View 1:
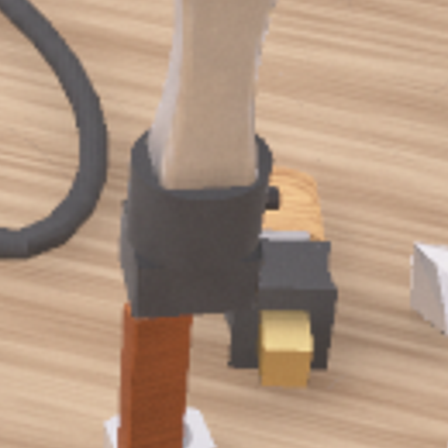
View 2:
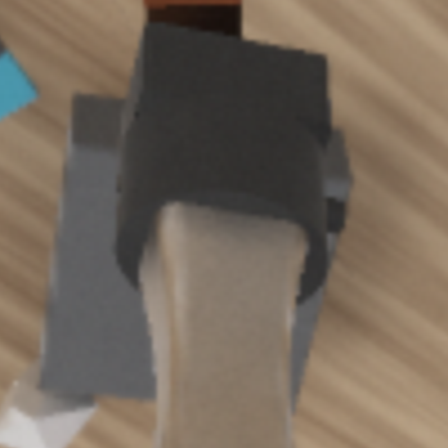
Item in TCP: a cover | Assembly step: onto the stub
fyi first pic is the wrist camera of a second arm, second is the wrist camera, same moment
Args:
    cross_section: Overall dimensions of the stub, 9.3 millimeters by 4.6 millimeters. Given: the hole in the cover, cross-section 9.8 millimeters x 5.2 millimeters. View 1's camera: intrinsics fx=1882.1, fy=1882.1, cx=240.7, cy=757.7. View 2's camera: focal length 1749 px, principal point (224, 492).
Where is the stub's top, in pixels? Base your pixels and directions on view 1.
(158, 306)
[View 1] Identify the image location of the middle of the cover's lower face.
(186, 281)
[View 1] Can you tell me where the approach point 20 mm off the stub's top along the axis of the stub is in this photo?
(165, 183)
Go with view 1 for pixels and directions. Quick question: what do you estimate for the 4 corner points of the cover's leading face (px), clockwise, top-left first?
(117, 251), (238, 243), (256, 311), (132, 321)
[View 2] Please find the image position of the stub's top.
(194, 27)
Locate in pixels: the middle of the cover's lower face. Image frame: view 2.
(222, 90)
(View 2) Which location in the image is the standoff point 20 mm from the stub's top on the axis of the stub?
(203, 128)
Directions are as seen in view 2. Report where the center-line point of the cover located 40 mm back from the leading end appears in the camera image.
(222, 408)
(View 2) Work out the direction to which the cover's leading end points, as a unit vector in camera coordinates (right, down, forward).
[0.00, -0.78, 0.63]
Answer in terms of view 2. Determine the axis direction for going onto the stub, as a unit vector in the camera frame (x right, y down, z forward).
[-0.05, -0.64, 0.77]
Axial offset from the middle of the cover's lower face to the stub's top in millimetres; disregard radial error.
6.1 mm
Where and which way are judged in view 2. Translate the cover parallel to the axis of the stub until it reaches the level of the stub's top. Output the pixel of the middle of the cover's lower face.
(219, 61)
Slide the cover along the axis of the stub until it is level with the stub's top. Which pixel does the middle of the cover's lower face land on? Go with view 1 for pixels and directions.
(183, 317)
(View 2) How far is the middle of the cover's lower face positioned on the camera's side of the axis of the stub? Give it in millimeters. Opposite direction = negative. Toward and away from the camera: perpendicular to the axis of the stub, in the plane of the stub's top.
-3.7
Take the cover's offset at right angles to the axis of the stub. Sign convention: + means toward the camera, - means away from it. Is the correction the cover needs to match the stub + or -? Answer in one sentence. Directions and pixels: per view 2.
The correction is +.
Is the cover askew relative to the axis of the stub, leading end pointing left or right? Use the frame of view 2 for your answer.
right
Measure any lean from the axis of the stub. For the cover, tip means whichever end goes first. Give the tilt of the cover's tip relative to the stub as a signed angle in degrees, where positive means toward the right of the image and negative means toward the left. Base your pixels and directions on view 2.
+4°
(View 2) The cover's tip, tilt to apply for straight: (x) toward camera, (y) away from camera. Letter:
y
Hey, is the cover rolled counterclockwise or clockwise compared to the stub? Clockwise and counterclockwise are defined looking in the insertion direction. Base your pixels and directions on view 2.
clockwise
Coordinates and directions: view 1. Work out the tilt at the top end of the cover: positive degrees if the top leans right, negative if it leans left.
+2°
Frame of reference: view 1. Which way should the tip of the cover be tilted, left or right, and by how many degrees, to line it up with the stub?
Right, 2 degrees
